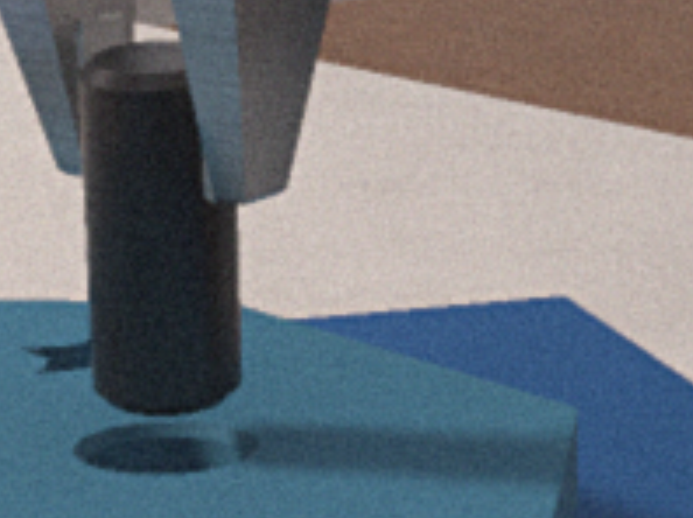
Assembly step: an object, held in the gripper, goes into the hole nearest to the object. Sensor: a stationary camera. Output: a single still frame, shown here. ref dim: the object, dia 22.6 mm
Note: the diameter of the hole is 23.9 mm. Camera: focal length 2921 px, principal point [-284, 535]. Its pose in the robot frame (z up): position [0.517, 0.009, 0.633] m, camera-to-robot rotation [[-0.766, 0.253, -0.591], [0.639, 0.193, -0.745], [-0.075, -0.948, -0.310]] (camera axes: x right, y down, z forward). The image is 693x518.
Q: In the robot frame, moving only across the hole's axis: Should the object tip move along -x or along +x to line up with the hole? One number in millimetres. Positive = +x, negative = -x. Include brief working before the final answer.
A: Move right ≈ -0.6 mm, along [-0.67, 0.74, 0.00]
Move to the far side ≈ -3.9 mm, along [-0.74, -0.67, 0.00]
x: -0.6 × -0.67 + -3.9 × -0.74 = 3.3 mm
Answer: 3.3
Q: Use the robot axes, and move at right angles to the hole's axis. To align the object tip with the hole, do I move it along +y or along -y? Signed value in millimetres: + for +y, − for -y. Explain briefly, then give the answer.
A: Move right ≈ -0.6 mm, along [-0.67, 0.74, 0.00]
Move to the far side ≈ -3.9 mm, along [-0.74, -0.67, 0.00]
y: -0.6 × 0.74 + -3.9 × -0.67 = 2.2 mm
Answer: 2.2
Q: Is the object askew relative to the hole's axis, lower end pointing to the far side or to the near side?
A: far side
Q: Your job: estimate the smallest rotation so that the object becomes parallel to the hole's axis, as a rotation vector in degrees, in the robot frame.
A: [3, -4, 0]
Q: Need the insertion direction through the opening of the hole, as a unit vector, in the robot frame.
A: [0.00, 0.00, -1.00]
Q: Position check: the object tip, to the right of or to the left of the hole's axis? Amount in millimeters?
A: right, 0.6 mm
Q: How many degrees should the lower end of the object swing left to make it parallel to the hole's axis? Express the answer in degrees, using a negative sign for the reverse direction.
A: 0
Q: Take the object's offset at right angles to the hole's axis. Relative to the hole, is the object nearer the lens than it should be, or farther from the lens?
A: Farther
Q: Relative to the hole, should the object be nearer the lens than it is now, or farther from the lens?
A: Nearer
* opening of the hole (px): [165, 447]
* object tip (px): [167, 394]
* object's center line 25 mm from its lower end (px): [162, 237]
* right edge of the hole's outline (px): [245, 444]
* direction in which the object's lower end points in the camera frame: [0.09, 0.91, 0.40]
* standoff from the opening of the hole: 7.3 mm
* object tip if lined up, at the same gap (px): [164, 401]
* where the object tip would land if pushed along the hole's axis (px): [168, 439]
